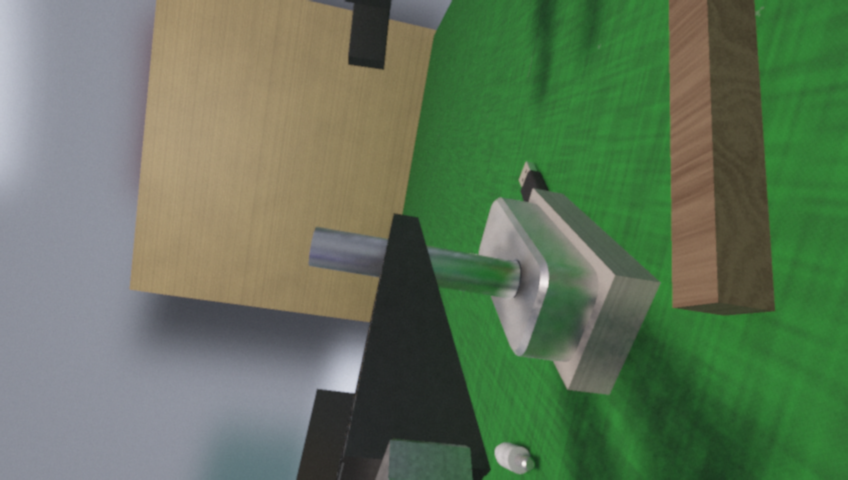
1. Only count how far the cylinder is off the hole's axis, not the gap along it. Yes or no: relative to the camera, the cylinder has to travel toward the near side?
No
